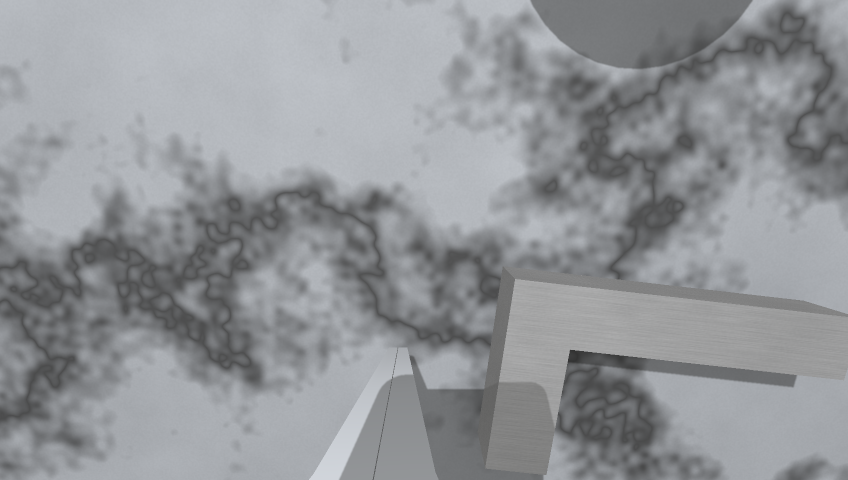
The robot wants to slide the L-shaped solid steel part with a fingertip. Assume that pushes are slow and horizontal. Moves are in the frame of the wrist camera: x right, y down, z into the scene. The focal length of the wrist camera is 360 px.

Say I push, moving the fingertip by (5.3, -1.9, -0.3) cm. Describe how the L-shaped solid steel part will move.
It slides, and turns clockwise by about 10° (seen from above).
